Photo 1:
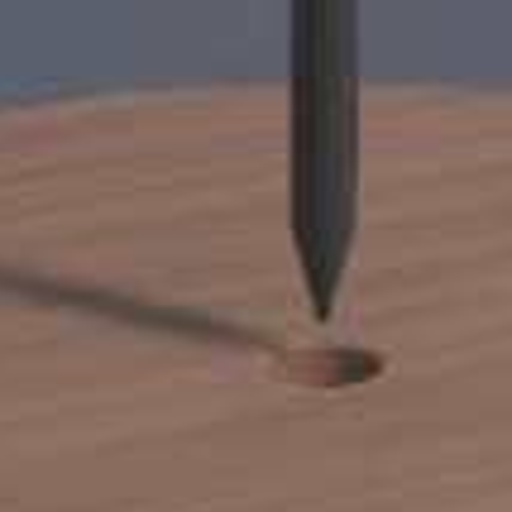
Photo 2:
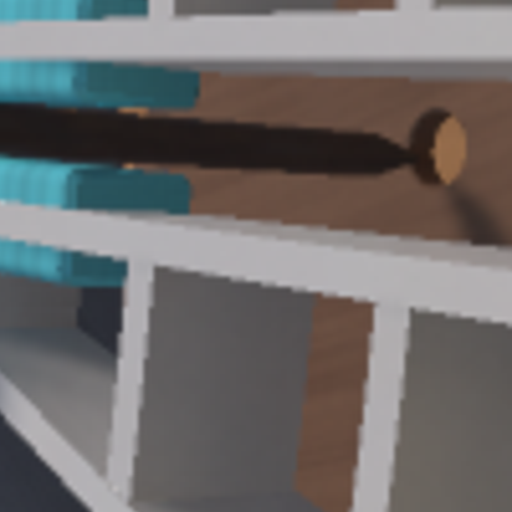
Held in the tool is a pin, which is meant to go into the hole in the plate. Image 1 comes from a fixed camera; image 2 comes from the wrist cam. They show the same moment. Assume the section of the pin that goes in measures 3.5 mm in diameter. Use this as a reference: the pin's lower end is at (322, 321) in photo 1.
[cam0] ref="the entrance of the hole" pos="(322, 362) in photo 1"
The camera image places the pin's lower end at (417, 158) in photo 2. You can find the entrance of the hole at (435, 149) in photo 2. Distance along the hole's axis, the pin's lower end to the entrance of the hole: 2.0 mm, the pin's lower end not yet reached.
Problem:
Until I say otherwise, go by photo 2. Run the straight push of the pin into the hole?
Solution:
Yes. It's lined up and straight, so slide it straight in.
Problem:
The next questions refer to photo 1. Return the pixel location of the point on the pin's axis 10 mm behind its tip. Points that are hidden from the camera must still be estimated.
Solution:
(323, 133)
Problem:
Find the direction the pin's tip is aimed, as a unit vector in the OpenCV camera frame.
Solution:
[-0.01, 0.84, 0.55]
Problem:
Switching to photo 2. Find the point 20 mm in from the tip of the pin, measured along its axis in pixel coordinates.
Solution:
(236, 145)
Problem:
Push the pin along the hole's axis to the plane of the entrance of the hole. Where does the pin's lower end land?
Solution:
(433, 159)
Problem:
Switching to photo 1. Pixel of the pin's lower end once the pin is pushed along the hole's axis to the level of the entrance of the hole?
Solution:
(322, 356)
